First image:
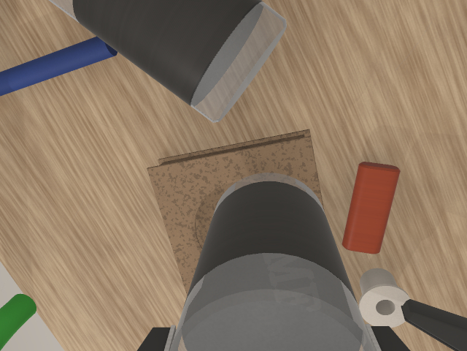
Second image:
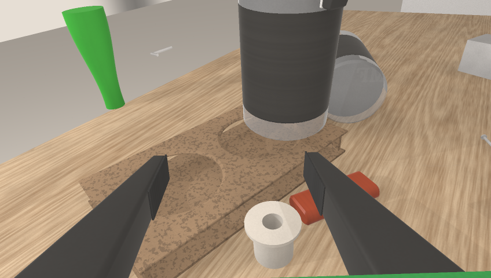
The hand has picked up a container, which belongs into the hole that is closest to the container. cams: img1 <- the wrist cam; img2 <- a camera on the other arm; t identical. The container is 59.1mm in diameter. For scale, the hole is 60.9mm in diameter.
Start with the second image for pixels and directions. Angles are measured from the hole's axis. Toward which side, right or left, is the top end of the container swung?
right
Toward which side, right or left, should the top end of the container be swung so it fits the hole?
left
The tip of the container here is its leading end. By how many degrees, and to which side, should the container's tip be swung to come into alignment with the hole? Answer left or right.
2.4 degrees, right
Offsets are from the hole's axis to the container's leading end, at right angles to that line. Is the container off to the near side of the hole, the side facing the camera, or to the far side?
near
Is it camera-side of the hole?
Yes.
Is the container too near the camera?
Yes
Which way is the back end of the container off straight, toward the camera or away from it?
Toward the camera, by 4.0°.
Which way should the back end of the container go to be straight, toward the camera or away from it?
Away from the camera, by 4.0°.
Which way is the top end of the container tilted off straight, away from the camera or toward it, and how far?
Toward the camera, 4.0 degrees
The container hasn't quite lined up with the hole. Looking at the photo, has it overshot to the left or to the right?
It has overshot to the right.
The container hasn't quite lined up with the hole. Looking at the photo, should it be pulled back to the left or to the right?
It should be pulled back to the left.
